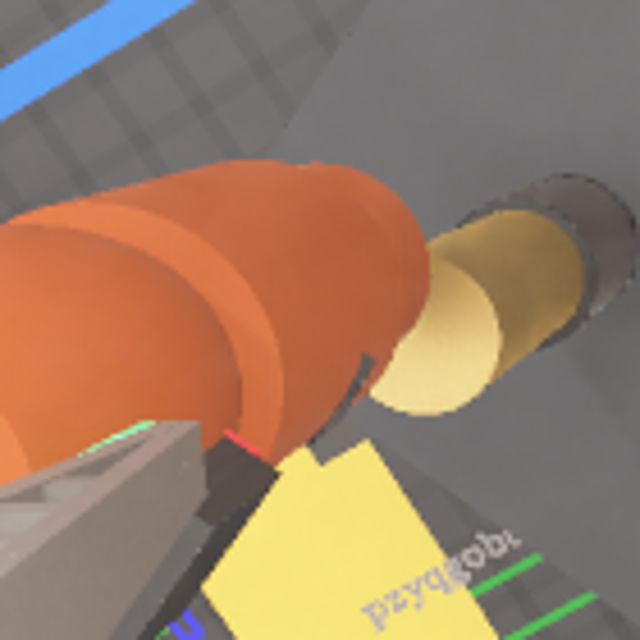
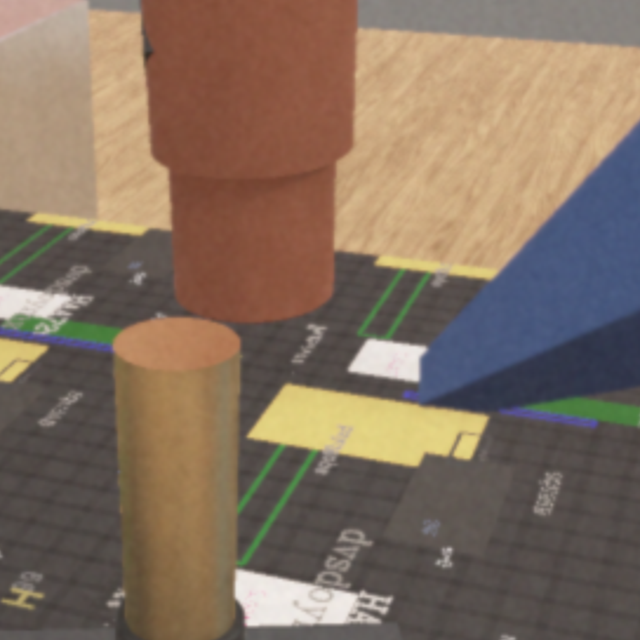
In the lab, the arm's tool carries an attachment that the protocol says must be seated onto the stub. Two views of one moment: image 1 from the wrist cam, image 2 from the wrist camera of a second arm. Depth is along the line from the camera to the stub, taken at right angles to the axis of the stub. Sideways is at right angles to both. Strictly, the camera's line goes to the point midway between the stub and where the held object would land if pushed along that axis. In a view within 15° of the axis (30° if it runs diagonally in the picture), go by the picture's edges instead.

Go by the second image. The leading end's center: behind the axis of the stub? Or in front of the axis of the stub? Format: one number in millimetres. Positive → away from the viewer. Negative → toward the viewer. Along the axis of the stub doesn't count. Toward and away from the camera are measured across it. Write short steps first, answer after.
The second image: leading end at (253, 291), stub at (176, 343)
The first image: leading end at (328, 265), stub at (418, 335)
Let g be the gap along the axis, d the offset away from the second image's camera, and s the offset to the right in the second image
s ≈ 13.3 mm
In the second image it looks 8.4 mm out along the axis: 0.91 g + 0.41 d - 0.01 s = 8.4
In the first image it looks 4.7 mm out along the axis: 0.33 g + 0.89 d + 0.31 s = 4.7
Solving: g = 10.9 mm, d = -3.4 mm
=> -3.4
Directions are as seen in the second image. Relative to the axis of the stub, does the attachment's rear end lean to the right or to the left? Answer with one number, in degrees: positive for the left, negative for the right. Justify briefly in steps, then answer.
Leading end at (253, 291)
30 mm back along its center line: (250, 107)
If it were straight, that would be at (258, 106)
The difference has a component of 7.6 px to the left
At about 6.43 px/mm, that's 7.6 / 6.43 = 1.2 mm
Its rear end leans asin(1.2 / 30) = 2° that way, so its leading end points to the right
=> 2
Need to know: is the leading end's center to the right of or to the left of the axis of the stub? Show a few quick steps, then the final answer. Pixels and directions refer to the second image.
Leading end at (253, 291), stub at (176, 343)
Gap along the axis ≈ 10.9 mm
Pushed straight on, it lands at (252, 351)
Its miss has a component of 75.6 px to the right
Scale that way ≈ 5.68 px/mm
Offset = 75.6 / 5.68 = 13.3 mm
=> Right
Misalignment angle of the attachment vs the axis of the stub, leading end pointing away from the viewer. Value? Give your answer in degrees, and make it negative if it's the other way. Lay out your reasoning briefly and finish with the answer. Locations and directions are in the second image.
If it were straight, the attachment would be seen about 68° from end-on
It's seen about 67° from end-on
Its rear end leans 68 - 67 = 1° toward the viewer, so its leading end points away from the viewer
=> 1
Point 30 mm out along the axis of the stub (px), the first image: (347, 378)
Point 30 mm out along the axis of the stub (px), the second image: (174, 171)
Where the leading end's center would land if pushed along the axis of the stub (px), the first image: (355, 255)
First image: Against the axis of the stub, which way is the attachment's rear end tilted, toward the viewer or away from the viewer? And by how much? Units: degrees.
2° toward
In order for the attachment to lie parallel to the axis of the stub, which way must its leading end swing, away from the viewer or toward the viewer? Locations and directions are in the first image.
Toward
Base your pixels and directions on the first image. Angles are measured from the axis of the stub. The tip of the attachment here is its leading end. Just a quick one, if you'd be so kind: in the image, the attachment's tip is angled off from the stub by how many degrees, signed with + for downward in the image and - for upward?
-2°
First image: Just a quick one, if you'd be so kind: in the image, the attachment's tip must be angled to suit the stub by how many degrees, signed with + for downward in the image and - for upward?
+2°
